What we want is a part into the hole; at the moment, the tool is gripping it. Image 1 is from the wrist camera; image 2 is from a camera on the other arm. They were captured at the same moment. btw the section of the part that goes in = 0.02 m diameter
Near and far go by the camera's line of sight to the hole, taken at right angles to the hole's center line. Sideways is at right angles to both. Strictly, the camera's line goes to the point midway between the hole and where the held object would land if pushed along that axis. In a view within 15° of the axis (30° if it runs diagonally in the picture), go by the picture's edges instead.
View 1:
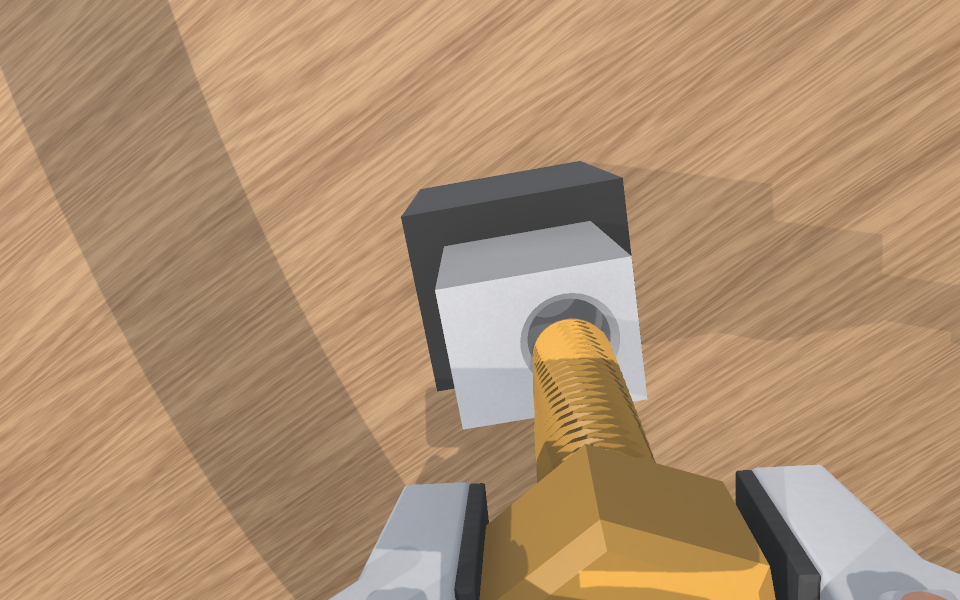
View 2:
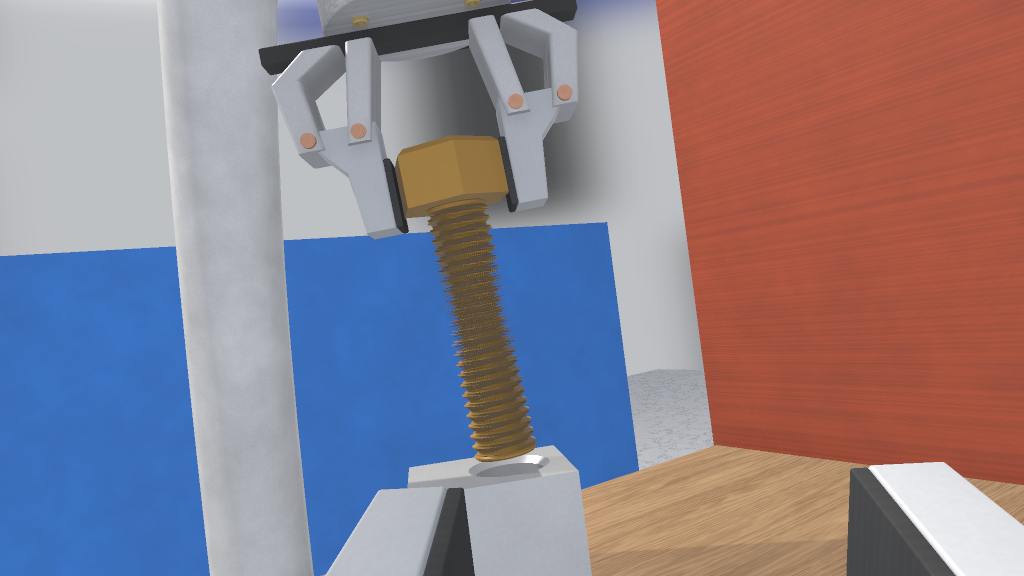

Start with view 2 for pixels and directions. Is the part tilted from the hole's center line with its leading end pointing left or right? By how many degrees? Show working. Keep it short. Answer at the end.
Leading end at (506, 453)
50 mm back along its center line: (473, 294)
If it were straight, that would be at (486, 292)
The difference has a component of 12.4 px left
At about 3.23 px/mm, that's 12.4 / 3.23 = 3.8 mm
Its tail end leans asin(3.8 / 50) = 4° that way, so its leading end points right
Answer: Right, 4 degrees
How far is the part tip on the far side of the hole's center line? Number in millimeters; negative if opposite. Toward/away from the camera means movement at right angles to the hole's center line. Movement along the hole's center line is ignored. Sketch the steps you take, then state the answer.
View 2: leading end at (506, 453), hole at (509, 465)
View 1: leading end at (571, 354), hole at (570, 341)
Let g be the gap along the axis, d the offset away from view 2's camera, and s the offset to the right in view 2
s ≈ -0.4 mm
In view 2 it looks 3.8 mm out along the axis: 0.97 g + 0.23 d = 3.8
In view 1 it looks 3.1 mm out along the axis: 0.36 g - 0.87 d + 0.32 s = 3.1
Solving: g = 4.4 mm, d = -1.9 mm
Answer: -1.9
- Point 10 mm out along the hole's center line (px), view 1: (576, 355)
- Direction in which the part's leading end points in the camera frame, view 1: [0.06, -0.27, 0.96]
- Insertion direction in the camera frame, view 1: [-0.01, -0.27, 0.96]
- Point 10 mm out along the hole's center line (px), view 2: (505, 433)
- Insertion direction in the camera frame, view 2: [0.12, 0.99, -0.02]
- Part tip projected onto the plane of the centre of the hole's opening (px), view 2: (507, 467)
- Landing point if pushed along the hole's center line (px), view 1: (568, 348)
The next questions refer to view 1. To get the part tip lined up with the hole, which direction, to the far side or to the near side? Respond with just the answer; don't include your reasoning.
Near side
